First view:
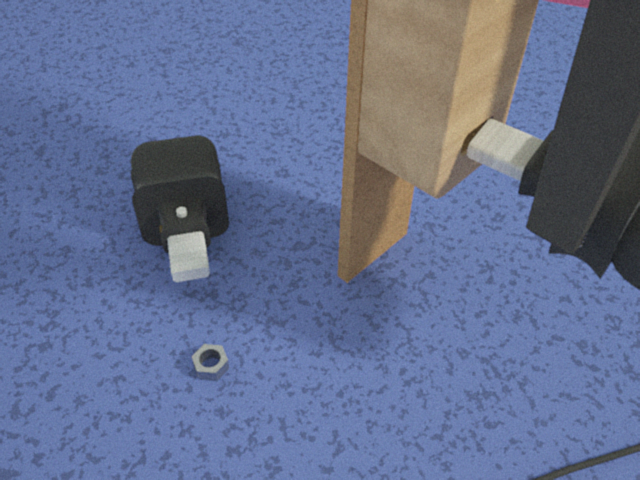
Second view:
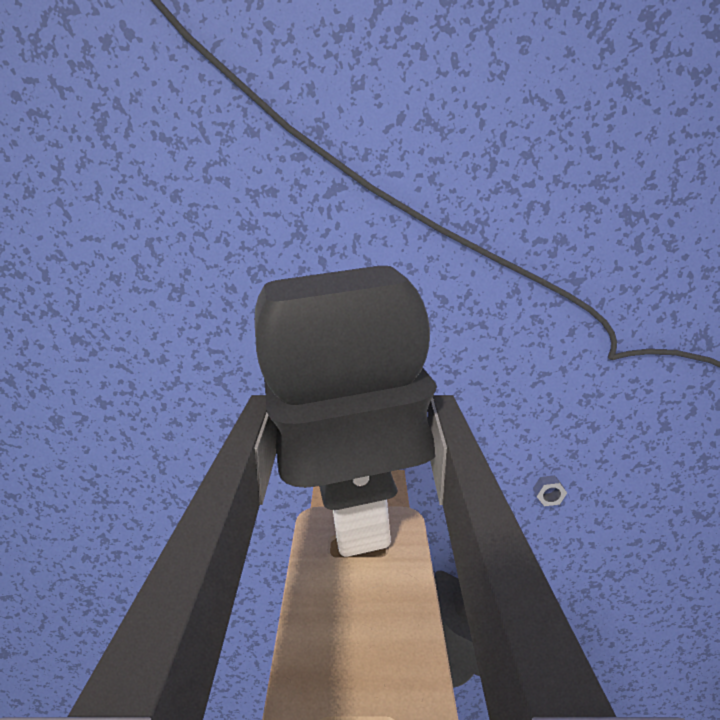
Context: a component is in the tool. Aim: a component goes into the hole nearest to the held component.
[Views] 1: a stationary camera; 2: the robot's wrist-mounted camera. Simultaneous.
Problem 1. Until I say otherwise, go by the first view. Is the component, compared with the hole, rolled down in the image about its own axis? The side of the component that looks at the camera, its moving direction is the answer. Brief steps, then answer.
Across its tip, its midline runs from (467, 151) to (489, 123)
Matched to the hole, that would run from (468, 148) to (489, 127)
So it's rolled about 12° down in the image
=> yes
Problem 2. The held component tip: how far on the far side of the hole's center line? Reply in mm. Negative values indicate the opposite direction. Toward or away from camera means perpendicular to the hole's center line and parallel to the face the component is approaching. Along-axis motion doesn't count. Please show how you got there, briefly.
The first view: tip at (478, 137), hole at (477, 136)
The second view: tip at (364, 544), hole at (358, 545)
Let g be the gap along the axis, d the offset away from the first view's camera, and s the offset downward in the first view
s ≈ 0.2 mm
In the first view it looks 0.7 mm out along the axis: 0.93 g + 0.36 d = 0.7
In the second view it looks 1.9 mm across the axis (right is positive): -0.77 d + 0.64 s = 1.9
Solving: g = 1.6 mm, d = -2.3 mm
=> -2.3
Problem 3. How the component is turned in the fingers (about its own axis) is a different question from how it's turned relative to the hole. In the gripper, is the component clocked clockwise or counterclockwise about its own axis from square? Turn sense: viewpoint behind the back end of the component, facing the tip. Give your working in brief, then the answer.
Across its tip, its midline runs from (467, 151) to (489, 123)
Square in the fingers, that would run from (468, 148) to (489, 127)
So it's rolled about 12° counterclockwise
=> counterclockwise
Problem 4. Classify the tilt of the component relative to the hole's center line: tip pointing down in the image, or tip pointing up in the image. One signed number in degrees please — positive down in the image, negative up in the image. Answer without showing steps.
4
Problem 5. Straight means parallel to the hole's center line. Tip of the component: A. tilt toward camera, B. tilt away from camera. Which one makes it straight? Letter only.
B
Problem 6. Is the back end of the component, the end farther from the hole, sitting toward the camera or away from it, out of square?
Away from it
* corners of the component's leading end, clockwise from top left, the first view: (490, 117), (489, 130), (466, 157), (468, 145)
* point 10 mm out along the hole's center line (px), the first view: (501, 148)
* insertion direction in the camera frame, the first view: [-0.72, -0.51, 0.47]
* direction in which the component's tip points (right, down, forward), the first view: [-0.78, -0.46, 0.42]
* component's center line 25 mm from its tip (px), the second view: (356, 475)
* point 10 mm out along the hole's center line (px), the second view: (358, 519)
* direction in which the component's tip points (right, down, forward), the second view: [0.09, 0.92, 0.39]
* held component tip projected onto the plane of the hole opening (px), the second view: (364, 548)
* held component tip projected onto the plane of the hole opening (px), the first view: (474, 135)
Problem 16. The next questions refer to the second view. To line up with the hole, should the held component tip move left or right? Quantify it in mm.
1.9 mm left
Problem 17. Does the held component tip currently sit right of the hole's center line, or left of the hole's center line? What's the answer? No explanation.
right
